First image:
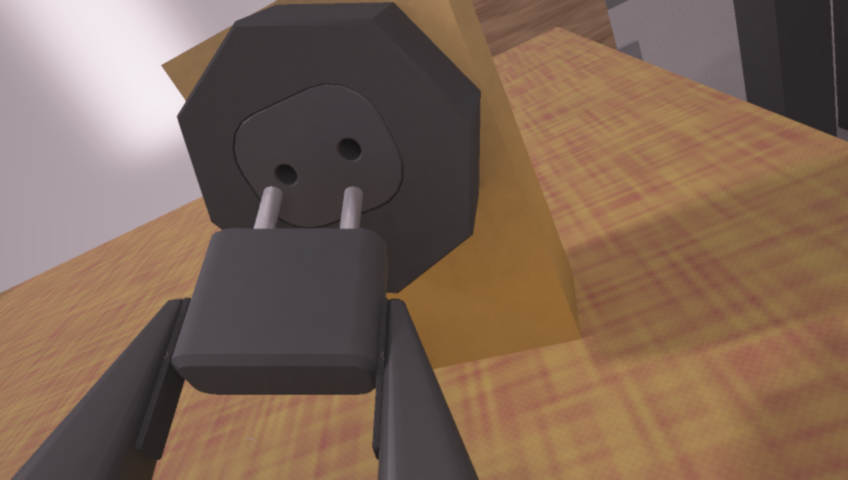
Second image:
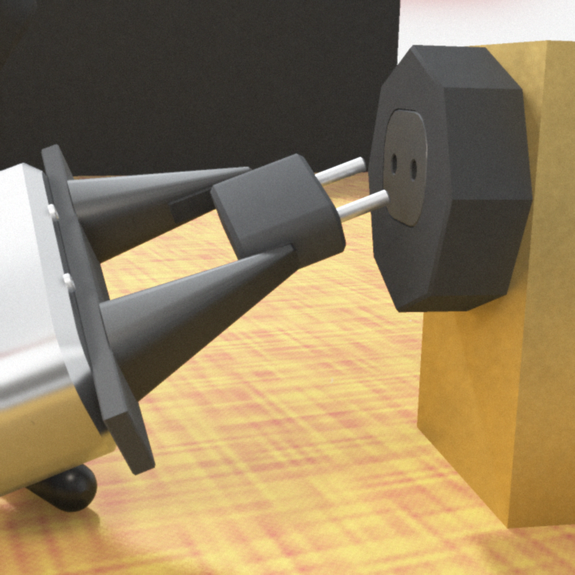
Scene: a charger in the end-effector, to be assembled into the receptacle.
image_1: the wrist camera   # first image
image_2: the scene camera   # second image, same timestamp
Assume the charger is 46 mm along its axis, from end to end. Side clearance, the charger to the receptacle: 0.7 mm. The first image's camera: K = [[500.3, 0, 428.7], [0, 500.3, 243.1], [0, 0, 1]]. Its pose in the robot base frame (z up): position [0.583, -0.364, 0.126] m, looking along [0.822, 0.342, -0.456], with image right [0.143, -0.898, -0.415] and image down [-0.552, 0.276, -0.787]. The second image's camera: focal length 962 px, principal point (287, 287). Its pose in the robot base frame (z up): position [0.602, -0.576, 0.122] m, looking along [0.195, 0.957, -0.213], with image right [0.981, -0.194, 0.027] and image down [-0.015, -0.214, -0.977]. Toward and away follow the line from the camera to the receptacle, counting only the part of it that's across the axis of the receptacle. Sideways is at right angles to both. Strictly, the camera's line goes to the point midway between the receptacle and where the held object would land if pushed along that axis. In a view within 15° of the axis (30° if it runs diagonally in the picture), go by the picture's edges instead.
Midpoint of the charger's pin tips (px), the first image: (314, 191)
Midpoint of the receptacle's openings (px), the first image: (317, 163)
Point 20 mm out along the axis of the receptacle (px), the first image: (285, 202)
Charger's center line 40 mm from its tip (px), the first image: (285, 348)
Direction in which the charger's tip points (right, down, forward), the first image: [0.00, -0.80, 0.59]
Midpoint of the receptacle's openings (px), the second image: (403, 167)
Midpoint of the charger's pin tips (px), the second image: (376, 179)
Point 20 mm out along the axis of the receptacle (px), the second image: (337, 166)
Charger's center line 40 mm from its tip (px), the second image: (249, 228)
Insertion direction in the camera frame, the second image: [0.98, -0.01, 0.19]
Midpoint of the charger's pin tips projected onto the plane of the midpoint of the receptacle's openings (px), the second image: (402, 179)
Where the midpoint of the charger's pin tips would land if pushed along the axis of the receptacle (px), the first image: (325, 176)

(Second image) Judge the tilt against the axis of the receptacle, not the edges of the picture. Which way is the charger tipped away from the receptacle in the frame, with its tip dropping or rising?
rising

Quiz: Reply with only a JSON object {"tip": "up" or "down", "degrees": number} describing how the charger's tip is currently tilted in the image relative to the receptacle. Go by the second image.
{"tip": "up", "degrees": 21}

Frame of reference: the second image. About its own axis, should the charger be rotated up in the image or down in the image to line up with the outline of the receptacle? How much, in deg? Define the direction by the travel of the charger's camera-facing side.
Up, 26 degrees

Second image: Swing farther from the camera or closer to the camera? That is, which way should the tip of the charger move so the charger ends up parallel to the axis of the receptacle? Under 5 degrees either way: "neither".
neither

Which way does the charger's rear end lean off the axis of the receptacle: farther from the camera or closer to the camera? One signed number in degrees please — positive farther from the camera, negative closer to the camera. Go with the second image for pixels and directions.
+3
